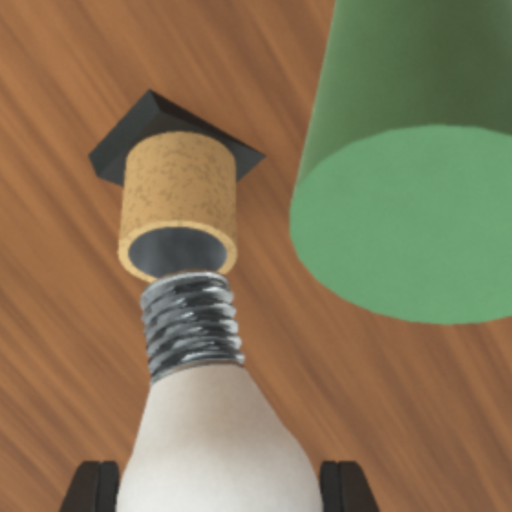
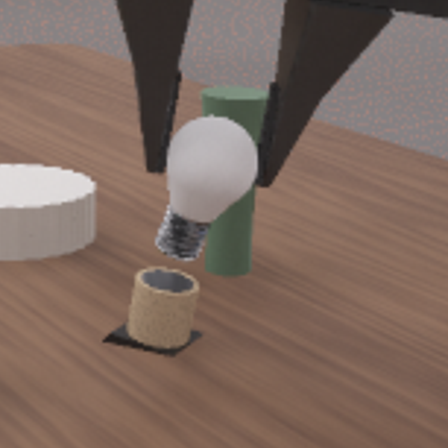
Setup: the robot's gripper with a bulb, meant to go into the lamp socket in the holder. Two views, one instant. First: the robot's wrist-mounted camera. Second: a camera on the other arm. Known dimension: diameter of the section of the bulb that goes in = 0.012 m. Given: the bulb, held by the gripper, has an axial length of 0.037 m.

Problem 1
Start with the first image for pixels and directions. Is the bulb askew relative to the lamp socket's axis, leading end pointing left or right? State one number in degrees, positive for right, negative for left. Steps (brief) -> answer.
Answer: Leading end at (185, 288)
20 mm back along its center line: (210, 456)
If it were straight, that would be at (180, 451)
The difference has a component of 30.9 px right
At about 8.83 px/mm, that's 30.9 / 8.83 = 3.5 mm
Its tail end leans asin(3.5 / 20) = 10° that way, so its leading end points left
Answer: -10

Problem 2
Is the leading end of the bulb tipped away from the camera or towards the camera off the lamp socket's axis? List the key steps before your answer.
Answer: If it were straight, the bulb would be seen about 60° from end-on
It's seen about 67° from end-on
Its tail end leans 67 - 60 = 7° away from the camera, so its leading end points towards the camera
Answer: towards

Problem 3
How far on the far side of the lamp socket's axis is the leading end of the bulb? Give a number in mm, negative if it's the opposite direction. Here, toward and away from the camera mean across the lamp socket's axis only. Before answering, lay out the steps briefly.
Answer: The first image: leading end at (185, 288), lamp socket at (177, 254)
The second image: leading end at (175, 249), lamp socket at (167, 281)
Let g be the gap along the axis, d the offset away from the first image's camera, and s the offset to the right in the first image
s ≈ 1.1 mm
In the first image it looks 4.1 mm out along the axis: 0.85 g + 0.53 d = 4.1
In the second image it looks 8.2 mm out along the axis: 0.92 g - 0.38 d + 0.05 s = 8.2
Solving: g = 7.2 mm, d = -3.9 mm
Answer: -3.9
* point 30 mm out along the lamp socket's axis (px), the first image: (168, 491)
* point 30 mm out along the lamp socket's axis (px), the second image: (187, 170)
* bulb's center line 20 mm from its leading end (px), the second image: (203, 182)
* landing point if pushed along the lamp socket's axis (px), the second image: (171, 275)
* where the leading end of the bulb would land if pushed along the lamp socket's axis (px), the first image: (186, 238)

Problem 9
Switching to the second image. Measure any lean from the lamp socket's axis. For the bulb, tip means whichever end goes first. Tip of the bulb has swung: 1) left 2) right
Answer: 1

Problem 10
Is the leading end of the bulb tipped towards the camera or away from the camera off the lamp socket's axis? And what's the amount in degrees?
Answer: away, 5°

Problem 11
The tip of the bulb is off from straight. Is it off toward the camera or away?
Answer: away
